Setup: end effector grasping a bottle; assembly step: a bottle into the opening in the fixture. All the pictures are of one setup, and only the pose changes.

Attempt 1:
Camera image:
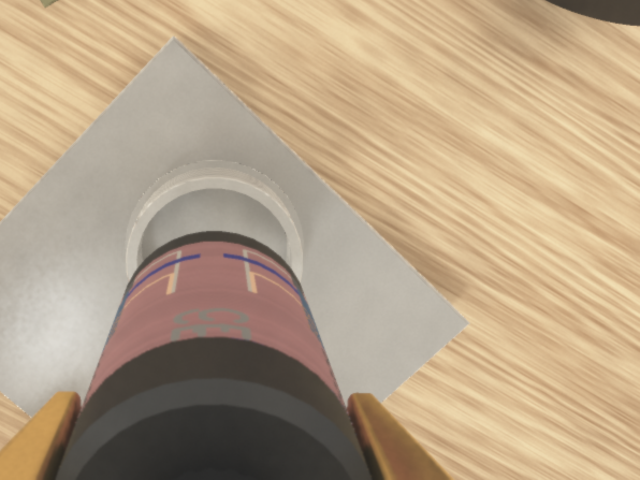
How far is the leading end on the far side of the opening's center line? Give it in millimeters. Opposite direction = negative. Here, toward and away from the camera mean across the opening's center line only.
0.0
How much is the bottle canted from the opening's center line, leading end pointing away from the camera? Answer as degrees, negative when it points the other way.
0
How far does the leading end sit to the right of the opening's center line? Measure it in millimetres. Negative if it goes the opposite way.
0.0
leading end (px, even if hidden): [214, 317]

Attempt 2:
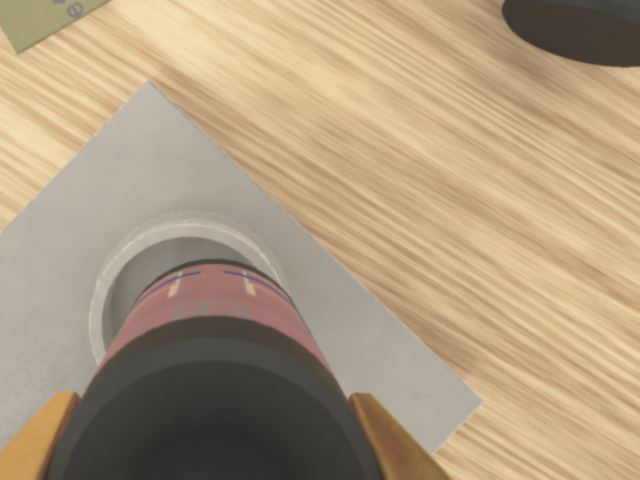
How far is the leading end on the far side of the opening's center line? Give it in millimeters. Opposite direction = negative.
+1.3
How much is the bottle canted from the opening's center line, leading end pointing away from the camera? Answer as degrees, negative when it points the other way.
0
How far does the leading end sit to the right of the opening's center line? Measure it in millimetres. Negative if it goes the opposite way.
+6.1
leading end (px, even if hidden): [214, 349]

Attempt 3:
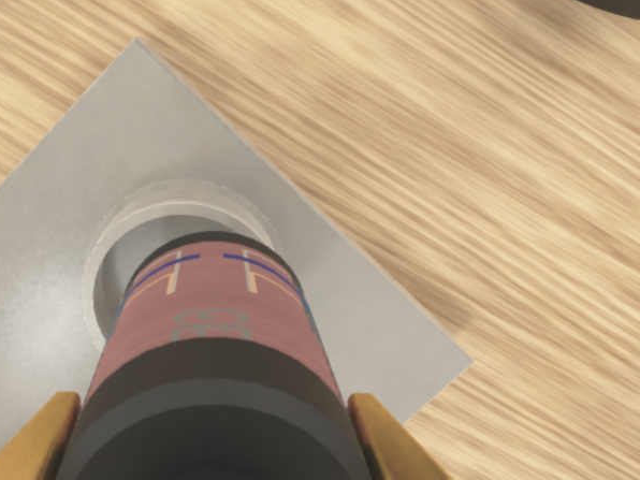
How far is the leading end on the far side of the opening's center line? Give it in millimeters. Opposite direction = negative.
-1.6
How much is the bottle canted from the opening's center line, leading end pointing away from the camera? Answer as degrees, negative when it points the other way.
+1
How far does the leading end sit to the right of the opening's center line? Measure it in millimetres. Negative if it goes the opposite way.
+7.4
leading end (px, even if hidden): [214, 317]
